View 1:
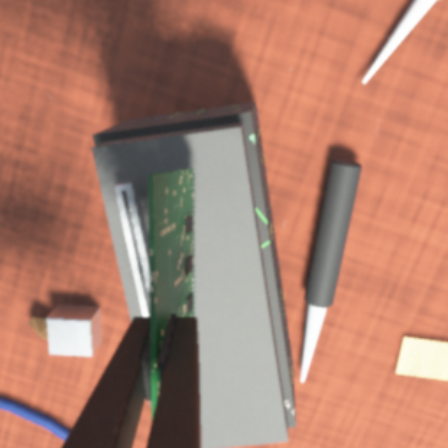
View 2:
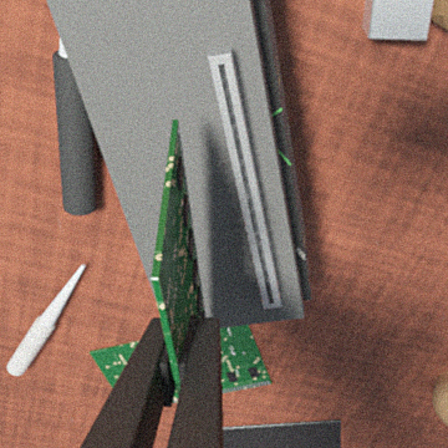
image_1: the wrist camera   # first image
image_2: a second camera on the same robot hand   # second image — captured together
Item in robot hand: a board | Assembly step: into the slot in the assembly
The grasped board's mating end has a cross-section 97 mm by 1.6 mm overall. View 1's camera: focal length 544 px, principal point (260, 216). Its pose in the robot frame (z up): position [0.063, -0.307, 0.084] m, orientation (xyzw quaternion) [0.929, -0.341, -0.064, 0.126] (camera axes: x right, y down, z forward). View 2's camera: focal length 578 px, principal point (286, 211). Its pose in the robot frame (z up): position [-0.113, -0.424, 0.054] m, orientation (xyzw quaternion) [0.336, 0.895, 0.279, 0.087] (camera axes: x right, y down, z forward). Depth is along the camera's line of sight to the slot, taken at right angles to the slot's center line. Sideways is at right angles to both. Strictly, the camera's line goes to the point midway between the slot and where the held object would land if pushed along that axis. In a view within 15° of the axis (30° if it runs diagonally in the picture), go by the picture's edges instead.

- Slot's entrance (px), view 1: (149, 308)
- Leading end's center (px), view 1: (193, 297)
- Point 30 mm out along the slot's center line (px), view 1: (129, 346)
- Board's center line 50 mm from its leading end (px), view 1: (160, 343)
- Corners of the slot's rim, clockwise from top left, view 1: (122, 196), (127, 195), (173, 407), (168, 408)
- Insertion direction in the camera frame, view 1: [0.03, -0.28, 0.96]
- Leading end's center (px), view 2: (192, 239)
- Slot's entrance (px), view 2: (249, 200)
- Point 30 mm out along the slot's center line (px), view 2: (247, 254)
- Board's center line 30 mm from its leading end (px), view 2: (187, 311)
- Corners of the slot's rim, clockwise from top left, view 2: (219, 71), (225, 70), (273, 299), (268, 300)
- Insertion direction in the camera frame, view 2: [-0.03, -0.56, 0.83]
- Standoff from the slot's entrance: 9.3 mm
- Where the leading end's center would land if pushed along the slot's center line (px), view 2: (195, 223)
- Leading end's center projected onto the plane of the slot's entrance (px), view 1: (196, 287)
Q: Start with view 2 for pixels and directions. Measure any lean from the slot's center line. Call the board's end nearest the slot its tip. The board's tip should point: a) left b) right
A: b
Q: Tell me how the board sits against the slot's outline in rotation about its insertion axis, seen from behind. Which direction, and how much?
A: Clockwise, 8.3 degrees
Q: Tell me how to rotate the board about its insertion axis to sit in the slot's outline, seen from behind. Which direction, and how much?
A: Counterclockwise, 8.3 degrees
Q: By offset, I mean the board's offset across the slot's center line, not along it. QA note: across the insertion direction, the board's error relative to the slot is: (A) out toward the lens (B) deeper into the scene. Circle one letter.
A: B
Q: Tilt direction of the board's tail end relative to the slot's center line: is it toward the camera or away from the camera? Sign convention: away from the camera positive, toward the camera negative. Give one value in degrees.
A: 9.0
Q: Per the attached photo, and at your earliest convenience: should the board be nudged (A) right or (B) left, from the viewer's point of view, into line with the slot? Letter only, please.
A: A
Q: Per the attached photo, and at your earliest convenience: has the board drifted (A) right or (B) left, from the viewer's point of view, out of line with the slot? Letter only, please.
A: B
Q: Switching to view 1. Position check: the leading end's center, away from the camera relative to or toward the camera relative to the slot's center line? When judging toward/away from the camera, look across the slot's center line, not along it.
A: Toward
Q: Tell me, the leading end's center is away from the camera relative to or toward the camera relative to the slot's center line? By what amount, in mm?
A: Toward, 16.4 mm
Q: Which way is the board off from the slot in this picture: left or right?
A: right
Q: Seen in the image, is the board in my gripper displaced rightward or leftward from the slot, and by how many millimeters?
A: Rightward, 13.9 mm
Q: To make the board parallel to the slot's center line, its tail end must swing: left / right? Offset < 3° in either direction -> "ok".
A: Right
